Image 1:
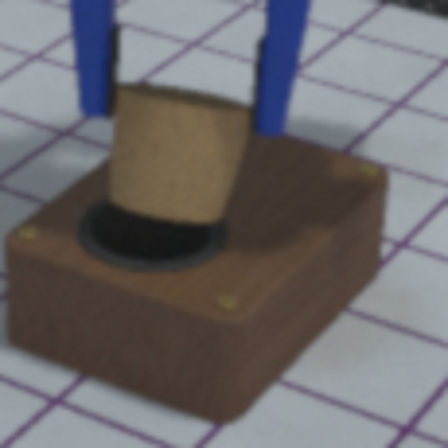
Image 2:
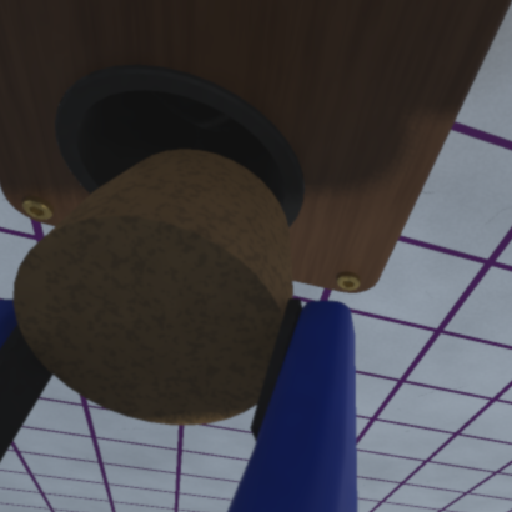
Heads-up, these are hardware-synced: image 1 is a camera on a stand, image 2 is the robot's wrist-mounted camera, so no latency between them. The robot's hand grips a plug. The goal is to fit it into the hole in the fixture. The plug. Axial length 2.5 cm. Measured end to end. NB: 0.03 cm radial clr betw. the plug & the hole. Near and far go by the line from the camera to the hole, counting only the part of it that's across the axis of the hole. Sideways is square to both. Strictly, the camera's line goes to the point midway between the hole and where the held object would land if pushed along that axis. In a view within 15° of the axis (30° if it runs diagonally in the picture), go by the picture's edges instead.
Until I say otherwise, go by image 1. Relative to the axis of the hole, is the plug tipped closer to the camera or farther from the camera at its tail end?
Farther
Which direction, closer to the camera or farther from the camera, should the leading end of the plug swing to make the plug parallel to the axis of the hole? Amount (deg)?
Farther, 19.8°
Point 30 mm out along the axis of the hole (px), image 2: (133, 348)
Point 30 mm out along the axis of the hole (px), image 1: (156, 109)
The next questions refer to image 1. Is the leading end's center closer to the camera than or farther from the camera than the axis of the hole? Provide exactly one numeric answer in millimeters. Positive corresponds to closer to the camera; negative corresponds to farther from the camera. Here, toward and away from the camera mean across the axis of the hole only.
3.9
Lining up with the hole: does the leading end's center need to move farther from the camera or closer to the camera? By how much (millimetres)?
Farther, 3.9 mm
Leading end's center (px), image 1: (165, 207)
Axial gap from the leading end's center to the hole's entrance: 7.8 mm
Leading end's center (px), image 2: (205, 231)
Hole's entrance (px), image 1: (152, 227)
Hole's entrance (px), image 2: (185, 175)
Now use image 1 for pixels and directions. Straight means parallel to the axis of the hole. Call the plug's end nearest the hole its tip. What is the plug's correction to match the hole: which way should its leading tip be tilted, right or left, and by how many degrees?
Right, 8.2 degrees
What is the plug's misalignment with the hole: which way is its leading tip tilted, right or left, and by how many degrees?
Left, 8.2 degrees
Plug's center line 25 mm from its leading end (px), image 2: (157, 334)
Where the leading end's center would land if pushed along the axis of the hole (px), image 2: (215, 192)
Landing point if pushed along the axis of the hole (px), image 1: (164, 237)
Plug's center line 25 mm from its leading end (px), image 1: (185, 96)
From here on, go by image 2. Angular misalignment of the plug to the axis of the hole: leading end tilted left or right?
Right
